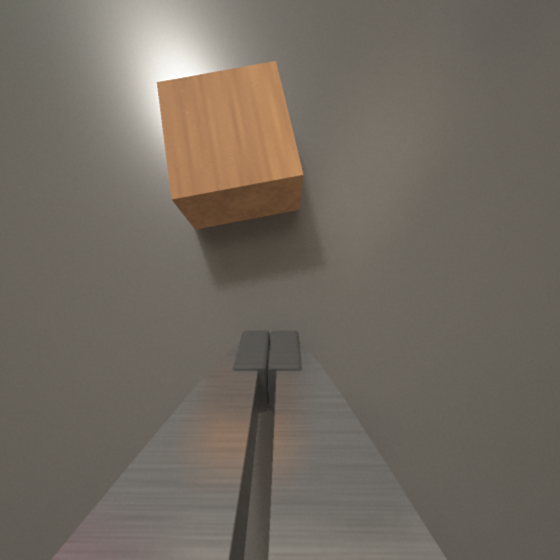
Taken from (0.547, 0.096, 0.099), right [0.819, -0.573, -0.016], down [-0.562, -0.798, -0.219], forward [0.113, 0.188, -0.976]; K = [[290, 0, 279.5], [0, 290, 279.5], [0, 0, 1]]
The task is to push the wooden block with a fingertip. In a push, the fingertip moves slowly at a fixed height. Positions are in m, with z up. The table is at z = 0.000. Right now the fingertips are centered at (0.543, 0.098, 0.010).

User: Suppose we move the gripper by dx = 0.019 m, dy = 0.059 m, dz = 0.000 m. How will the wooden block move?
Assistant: It slides, and turns clockwise by about 15° (seen from above).
